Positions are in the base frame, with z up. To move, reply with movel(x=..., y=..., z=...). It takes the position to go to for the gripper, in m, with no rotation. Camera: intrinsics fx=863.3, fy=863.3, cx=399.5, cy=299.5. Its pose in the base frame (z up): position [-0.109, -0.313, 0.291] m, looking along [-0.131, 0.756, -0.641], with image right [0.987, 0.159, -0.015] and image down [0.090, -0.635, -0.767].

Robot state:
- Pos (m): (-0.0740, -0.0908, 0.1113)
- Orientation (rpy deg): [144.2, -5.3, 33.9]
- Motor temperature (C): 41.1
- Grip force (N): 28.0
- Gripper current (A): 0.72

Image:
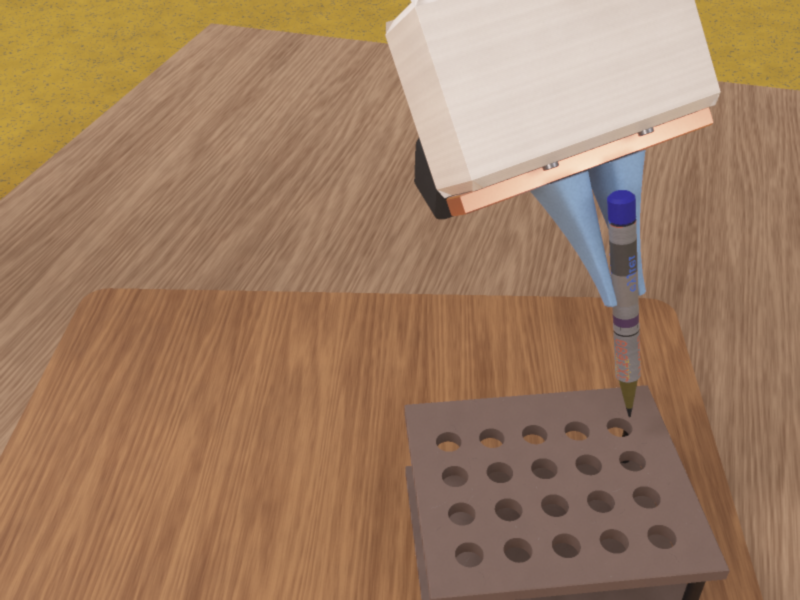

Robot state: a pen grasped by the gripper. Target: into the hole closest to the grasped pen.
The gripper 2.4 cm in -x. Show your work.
Now at (-0.0740, -0.0908, 0.1113)
Move by (-0.0240, 0.0000, 0.0000)
x: -0.0740 - 0.0240 = -0.0980
y: -0.0908 + 0.0000 = -0.0908
z: 0.1113 + 0.0000 = 0.1113
Final answer: movel(x=-0.0980, y=-0.0908, z=0.1113)
